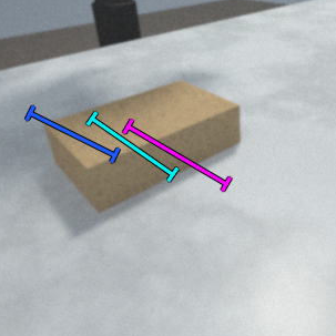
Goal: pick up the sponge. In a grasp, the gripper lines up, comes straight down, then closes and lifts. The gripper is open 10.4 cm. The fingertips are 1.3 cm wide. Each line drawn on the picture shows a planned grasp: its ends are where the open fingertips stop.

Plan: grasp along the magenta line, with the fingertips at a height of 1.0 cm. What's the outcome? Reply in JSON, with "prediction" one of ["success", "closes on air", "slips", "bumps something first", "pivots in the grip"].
{"prediction": "bumps something first"}
